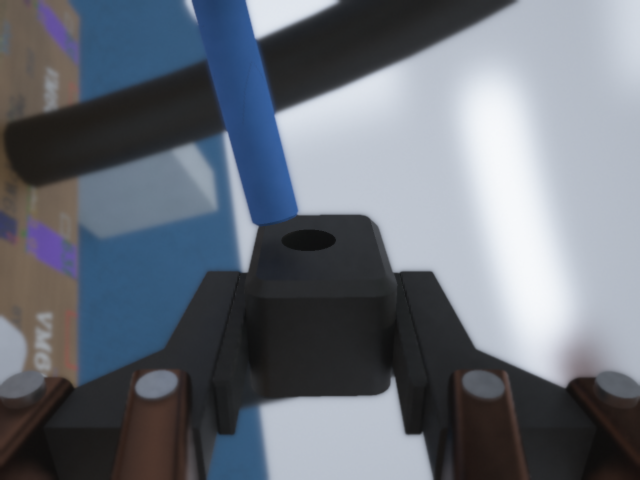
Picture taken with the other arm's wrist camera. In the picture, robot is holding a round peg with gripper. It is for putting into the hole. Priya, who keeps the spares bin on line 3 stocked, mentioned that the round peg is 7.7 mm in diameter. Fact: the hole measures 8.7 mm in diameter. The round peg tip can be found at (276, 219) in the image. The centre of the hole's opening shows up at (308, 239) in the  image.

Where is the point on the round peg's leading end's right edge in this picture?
(296, 214)
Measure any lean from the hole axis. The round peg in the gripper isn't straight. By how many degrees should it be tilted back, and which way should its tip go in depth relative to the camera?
9°, tip away from the camera
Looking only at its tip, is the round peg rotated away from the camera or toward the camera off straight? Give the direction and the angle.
Toward the camera, 9°
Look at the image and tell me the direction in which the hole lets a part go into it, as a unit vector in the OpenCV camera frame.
[0.00, 0.92, 0.40]
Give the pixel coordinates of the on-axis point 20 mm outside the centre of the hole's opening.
(307, 112)
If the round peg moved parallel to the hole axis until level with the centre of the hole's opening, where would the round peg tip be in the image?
(276, 239)
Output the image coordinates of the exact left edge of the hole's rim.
(281, 240)
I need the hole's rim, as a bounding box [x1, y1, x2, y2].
[281, 229, 335, 251]
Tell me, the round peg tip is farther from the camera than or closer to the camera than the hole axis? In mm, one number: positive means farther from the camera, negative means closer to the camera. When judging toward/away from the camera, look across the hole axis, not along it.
0
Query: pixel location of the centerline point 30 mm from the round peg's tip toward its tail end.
(224, 20)
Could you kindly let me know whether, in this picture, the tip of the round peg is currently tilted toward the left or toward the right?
The tip is tilted toward the right.
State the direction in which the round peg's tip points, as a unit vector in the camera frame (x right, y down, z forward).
[0.23, 0.94, 0.24]
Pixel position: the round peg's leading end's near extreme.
(274, 224)
